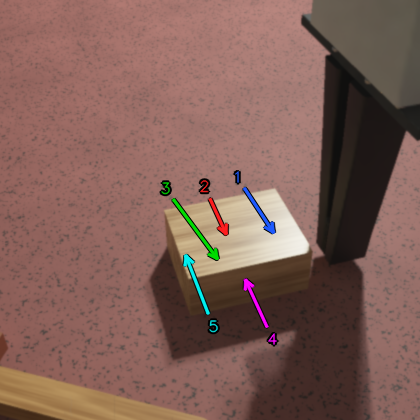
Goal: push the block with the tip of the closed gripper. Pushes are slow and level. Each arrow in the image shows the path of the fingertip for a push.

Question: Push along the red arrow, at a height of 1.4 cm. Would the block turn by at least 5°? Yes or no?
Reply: No
